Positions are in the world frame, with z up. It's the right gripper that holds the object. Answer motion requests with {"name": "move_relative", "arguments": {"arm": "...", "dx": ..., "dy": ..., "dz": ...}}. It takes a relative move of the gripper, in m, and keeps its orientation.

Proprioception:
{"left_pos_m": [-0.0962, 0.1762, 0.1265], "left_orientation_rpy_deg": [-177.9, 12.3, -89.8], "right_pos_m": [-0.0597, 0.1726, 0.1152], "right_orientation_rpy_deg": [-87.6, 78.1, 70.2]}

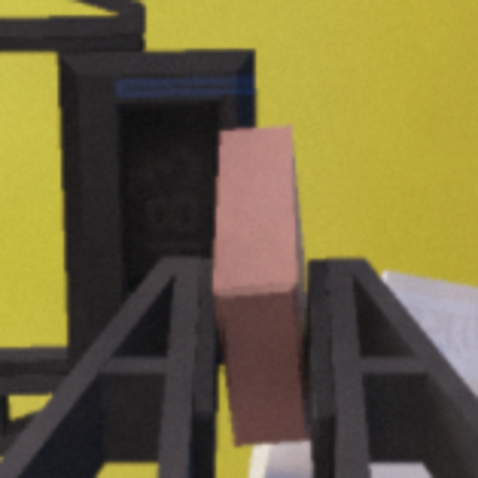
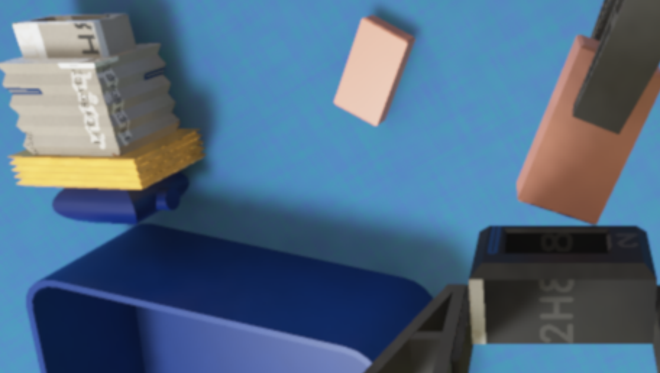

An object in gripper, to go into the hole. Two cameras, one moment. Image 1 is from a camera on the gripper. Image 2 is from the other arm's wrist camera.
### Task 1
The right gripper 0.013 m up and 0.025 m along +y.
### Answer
{"name": "move_relative", "arguments": {"arm": "right", "dx": 0.0000, "dy": 0.0250, "dz": 0.0130}}
